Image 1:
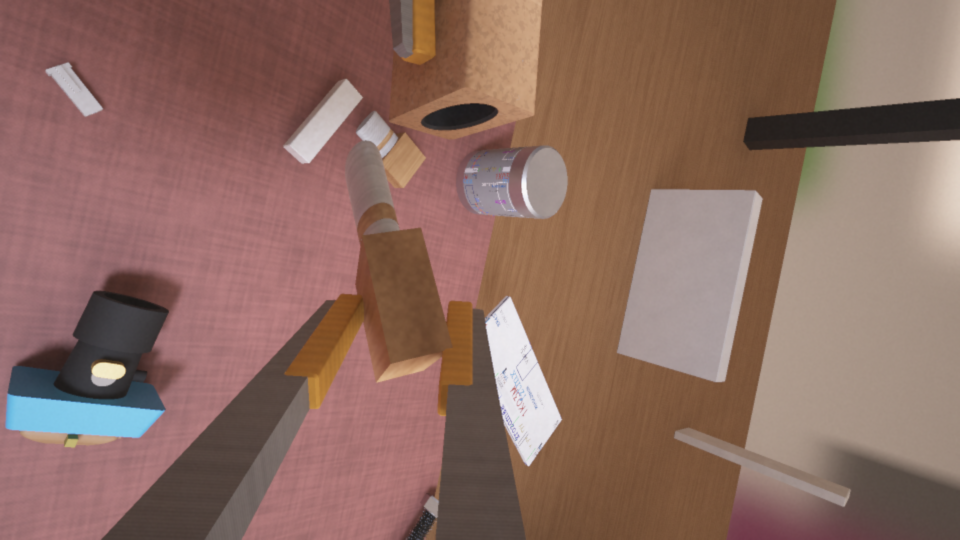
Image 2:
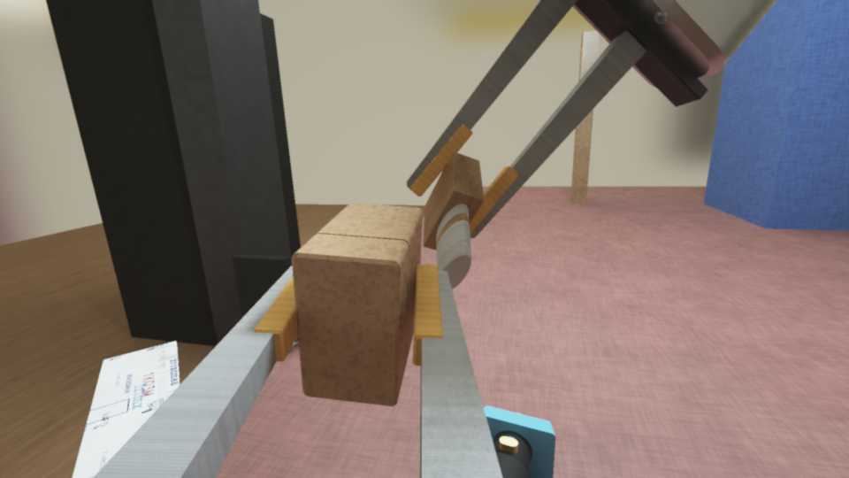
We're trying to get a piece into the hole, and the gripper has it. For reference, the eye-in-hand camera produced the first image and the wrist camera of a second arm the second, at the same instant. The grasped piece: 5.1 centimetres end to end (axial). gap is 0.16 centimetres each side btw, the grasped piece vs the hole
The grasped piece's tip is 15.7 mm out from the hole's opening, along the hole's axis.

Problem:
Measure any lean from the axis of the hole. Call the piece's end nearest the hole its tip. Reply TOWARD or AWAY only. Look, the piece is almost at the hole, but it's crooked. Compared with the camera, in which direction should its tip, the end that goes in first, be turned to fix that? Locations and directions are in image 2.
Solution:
TOWARD
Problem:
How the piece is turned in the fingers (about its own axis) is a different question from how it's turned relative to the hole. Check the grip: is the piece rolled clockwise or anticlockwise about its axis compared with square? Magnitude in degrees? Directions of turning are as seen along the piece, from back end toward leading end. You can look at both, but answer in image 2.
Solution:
clockwise, 14°
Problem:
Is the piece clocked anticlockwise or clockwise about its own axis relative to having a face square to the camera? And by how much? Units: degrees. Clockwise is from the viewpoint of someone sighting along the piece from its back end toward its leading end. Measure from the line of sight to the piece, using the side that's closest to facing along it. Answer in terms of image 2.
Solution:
anticlockwise, 25°
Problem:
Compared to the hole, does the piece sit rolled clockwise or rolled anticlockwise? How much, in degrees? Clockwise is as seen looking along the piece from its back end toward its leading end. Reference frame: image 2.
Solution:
anticlockwise, 20°
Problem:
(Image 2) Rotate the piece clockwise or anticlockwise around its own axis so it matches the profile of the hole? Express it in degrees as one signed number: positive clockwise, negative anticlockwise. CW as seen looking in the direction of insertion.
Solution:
20
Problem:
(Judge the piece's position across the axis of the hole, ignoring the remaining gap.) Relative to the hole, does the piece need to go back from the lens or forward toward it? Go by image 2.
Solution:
Forward toward the lens, 5 mm.
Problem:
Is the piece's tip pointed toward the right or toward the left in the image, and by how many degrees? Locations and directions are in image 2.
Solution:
Toward the right, 10°
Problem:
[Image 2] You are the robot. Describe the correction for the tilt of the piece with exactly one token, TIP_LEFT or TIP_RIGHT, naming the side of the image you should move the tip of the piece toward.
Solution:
TIP_LEFT
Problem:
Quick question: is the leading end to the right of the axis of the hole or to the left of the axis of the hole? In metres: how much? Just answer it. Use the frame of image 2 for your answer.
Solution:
right, 0.023 m
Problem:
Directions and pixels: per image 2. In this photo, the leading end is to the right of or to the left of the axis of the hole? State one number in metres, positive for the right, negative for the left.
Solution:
0.023
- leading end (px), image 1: (362, 166)
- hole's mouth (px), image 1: (457, 118)
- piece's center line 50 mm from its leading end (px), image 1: (408, 362)
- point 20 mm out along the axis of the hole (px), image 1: (452, 194)
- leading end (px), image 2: (453, 274)
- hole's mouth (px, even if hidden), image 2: (384, 262)
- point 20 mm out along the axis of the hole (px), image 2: (395, 239)
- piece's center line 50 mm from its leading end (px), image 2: (450, 186)
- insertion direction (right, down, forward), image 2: [-0.11, 0.34, -0.93]
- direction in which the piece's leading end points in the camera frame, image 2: [-0.03, 0.71, -0.70]
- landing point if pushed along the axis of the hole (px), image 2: (451, 296)
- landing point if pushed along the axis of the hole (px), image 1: (366, 103)
